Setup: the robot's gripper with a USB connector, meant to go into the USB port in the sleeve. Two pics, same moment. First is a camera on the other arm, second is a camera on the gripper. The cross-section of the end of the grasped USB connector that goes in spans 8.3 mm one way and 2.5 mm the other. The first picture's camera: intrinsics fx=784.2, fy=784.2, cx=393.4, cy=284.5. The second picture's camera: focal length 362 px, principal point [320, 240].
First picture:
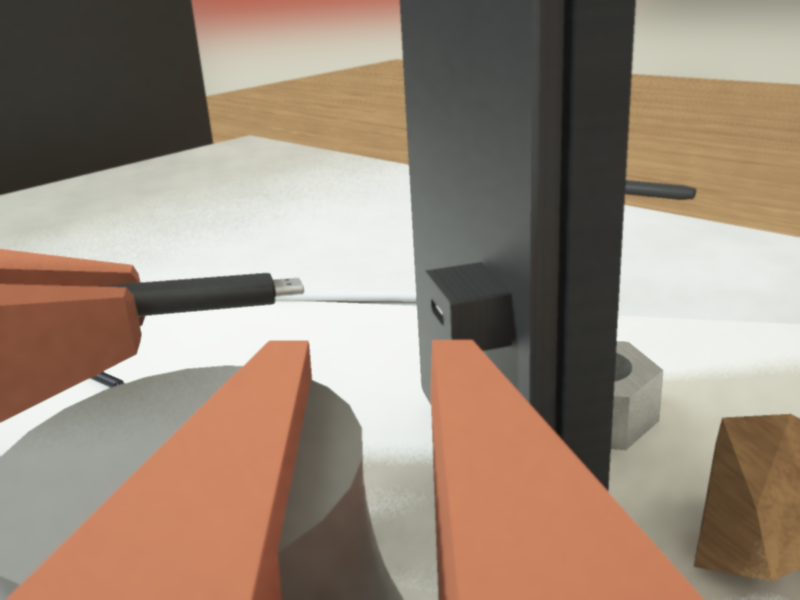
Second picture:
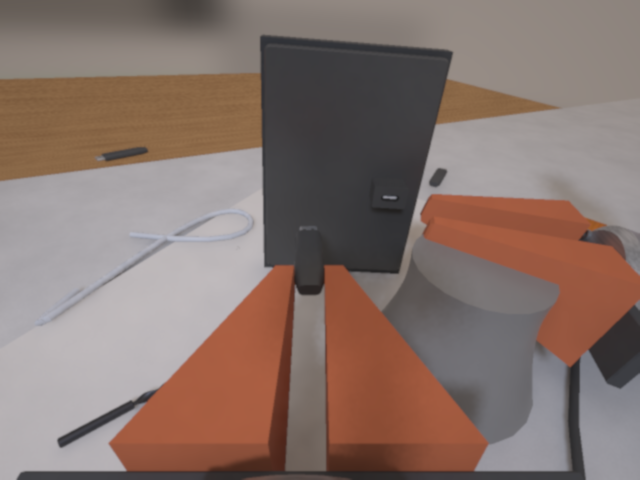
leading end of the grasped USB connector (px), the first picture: [301, 285]
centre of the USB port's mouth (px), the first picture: [437, 312]
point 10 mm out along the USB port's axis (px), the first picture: [387, 320]
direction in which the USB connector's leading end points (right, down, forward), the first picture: [0.96, -0.08, 0.25]
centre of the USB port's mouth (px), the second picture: [390, 198]
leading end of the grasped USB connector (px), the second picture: [308, 228]
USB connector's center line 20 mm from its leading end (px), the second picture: [308, 249]
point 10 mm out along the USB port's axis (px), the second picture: [393, 207]
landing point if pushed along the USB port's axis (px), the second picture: [309, 206]
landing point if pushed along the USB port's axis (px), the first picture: [389, 272]
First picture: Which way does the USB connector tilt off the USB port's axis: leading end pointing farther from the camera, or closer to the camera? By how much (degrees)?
3° farther
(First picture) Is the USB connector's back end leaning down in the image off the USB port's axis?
no
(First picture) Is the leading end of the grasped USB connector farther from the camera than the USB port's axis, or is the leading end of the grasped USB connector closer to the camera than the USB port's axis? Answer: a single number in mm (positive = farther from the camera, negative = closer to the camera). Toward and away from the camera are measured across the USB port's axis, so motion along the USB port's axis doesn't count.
40.7
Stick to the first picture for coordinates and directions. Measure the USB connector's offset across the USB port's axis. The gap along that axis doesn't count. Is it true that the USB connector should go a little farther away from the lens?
No
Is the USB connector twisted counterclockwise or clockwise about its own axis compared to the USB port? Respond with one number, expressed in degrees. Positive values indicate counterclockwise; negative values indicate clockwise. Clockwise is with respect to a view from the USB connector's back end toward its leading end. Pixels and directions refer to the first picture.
4
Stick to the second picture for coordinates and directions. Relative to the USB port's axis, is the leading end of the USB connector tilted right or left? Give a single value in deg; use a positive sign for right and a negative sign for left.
-3
